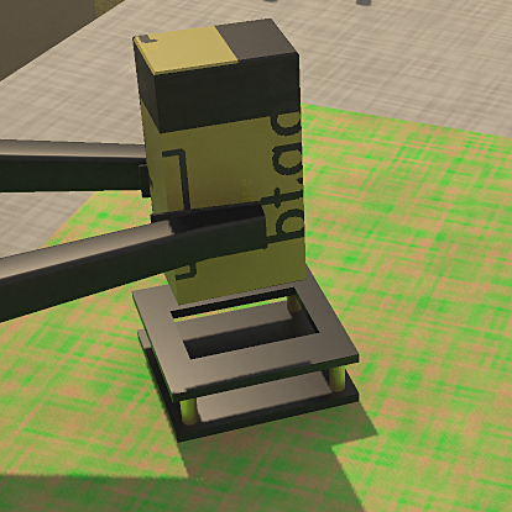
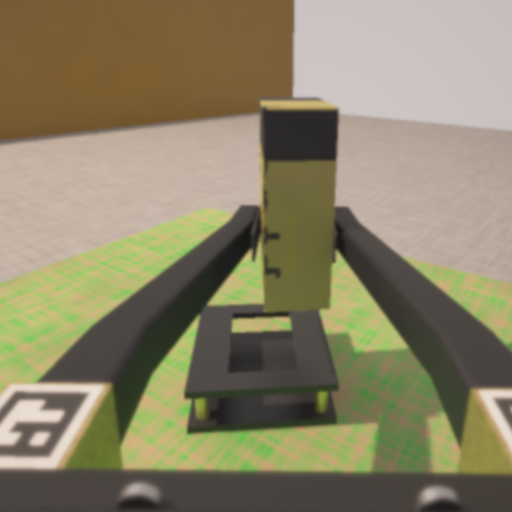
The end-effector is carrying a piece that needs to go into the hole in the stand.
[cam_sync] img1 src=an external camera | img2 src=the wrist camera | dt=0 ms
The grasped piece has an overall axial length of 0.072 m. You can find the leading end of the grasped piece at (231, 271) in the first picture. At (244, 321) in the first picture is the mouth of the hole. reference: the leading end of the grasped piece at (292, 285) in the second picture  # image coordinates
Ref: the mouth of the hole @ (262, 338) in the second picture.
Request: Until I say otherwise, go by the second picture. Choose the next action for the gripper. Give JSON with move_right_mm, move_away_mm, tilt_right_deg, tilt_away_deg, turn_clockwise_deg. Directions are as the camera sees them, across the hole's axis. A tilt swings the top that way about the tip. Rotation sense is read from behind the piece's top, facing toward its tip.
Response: {"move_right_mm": -12.6, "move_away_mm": 5.0, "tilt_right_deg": 0, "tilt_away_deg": 0, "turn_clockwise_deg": 1}
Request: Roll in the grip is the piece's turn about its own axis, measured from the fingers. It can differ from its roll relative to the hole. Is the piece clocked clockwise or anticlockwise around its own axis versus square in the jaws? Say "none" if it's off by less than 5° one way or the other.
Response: Anticlockwise
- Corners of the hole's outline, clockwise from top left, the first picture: (170, 311), (294, 286), (319, 332), (190, 359)
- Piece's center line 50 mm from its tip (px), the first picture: (220, 120)
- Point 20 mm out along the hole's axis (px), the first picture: (240, 269)
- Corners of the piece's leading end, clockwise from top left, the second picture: (262, 265), (313, 264), (328, 309), (265, 312)
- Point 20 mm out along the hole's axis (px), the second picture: (261, 297)
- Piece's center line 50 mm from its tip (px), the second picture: (294, 164)
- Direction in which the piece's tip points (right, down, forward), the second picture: [-0.02, 0.95, 0.31]
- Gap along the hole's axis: 28 mm
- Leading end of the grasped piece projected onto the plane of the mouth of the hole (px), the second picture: (291, 345)
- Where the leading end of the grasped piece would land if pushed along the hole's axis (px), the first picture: (237, 347)
